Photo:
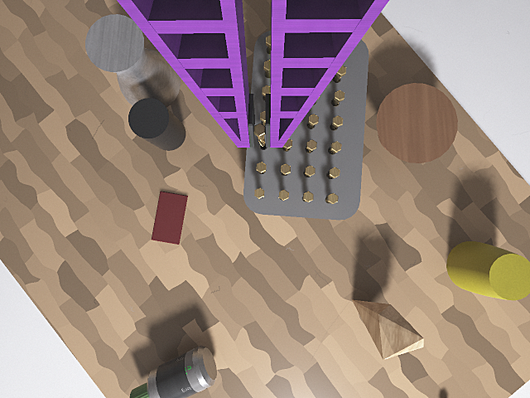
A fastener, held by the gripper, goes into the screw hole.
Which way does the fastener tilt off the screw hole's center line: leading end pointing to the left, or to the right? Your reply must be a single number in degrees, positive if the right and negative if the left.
+1
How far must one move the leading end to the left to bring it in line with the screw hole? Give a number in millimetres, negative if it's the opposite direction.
-0.4
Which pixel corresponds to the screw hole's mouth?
(263, 145)
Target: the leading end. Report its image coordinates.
(262, 143)
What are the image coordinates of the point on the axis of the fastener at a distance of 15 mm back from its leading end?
(260, 136)
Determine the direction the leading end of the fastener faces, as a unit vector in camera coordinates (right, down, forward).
[0.03, 0.02, 1.00]
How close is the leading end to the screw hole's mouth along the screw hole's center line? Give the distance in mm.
Can't tell exactly when looking along the axis: roughly 0 to 13 mm. A look from the side would help.
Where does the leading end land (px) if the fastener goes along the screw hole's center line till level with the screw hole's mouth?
(262, 146)
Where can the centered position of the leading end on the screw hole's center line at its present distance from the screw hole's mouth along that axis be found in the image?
(263, 142)
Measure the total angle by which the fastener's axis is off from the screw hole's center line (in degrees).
2 deg
